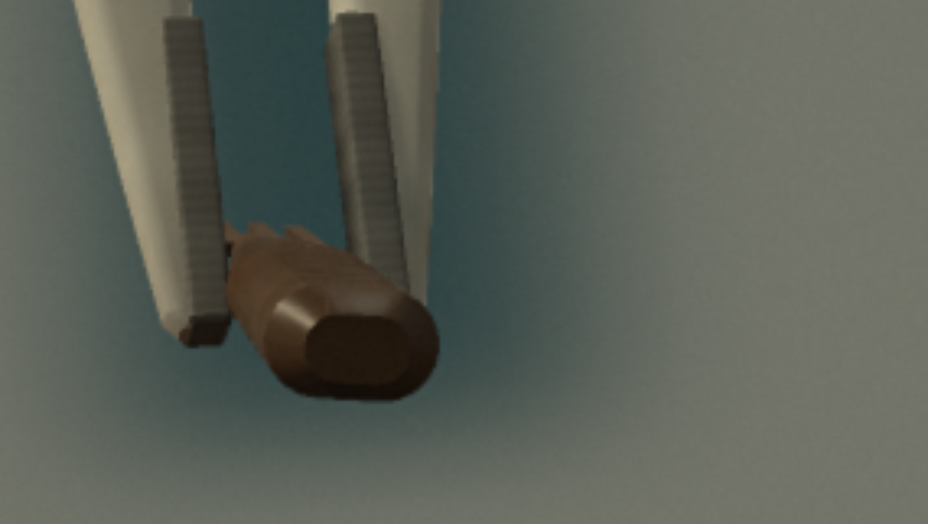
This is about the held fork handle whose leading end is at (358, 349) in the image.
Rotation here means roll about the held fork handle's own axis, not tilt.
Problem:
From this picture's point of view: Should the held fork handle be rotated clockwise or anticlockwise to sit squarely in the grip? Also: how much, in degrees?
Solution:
6° anticlockwise

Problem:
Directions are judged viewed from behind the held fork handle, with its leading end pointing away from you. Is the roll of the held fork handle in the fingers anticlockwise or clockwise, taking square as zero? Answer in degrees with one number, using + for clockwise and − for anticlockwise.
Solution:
-6
